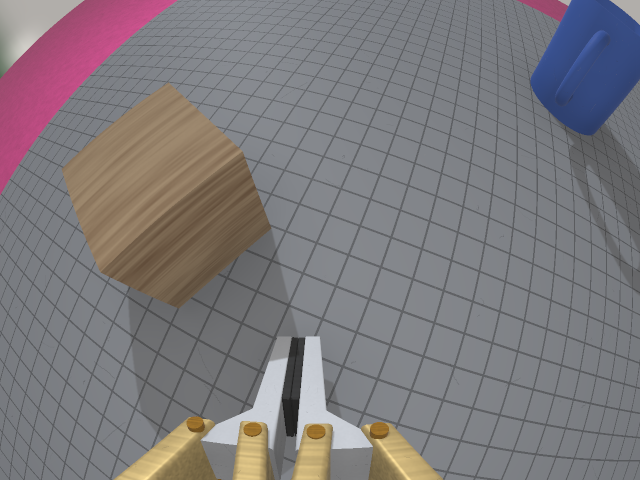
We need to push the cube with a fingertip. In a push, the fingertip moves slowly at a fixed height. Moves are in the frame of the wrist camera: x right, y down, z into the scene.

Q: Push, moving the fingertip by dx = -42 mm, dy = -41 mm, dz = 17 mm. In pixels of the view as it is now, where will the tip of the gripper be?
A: (209, 250)

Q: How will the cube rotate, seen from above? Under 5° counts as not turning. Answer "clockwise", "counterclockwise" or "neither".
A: neither
